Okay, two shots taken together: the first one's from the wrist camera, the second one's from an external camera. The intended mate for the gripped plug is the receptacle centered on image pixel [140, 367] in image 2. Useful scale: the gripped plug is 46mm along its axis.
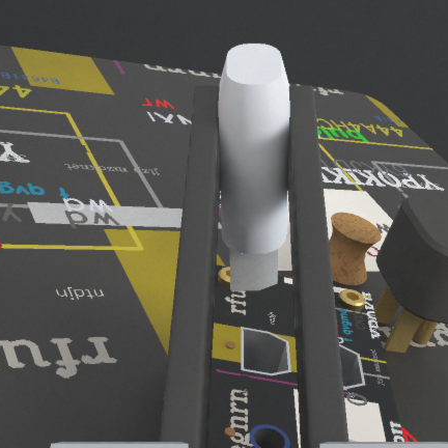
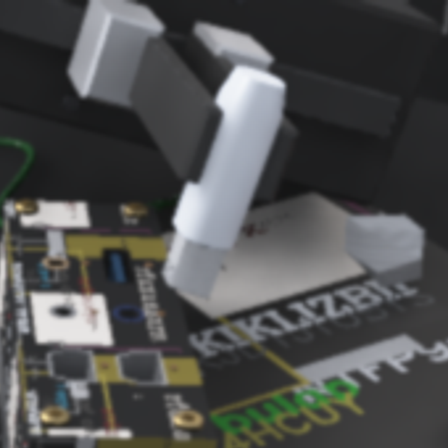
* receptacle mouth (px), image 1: (265, 352)
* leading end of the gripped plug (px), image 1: (254, 268)
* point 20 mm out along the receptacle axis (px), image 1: (289, 272)
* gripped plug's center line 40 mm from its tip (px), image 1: (254, 93)
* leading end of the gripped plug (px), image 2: (184, 285)
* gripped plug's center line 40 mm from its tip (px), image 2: (250, 104)
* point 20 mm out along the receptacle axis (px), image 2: (152, 287)
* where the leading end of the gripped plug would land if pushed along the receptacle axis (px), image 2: (171, 365)
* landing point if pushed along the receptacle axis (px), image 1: (231, 350)
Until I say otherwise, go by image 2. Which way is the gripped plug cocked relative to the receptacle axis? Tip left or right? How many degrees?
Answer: left, 11 deg
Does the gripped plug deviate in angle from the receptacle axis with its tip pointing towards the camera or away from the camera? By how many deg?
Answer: towards, 12 deg
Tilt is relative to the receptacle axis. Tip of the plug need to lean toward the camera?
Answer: No
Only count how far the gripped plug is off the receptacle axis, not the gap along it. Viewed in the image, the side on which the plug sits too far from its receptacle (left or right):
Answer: Right
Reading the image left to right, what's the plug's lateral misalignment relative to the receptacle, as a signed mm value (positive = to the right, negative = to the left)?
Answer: +7 mm
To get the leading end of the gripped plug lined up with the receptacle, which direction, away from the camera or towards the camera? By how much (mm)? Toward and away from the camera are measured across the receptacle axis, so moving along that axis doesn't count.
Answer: towards, 3 mm
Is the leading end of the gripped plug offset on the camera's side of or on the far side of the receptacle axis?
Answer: far side
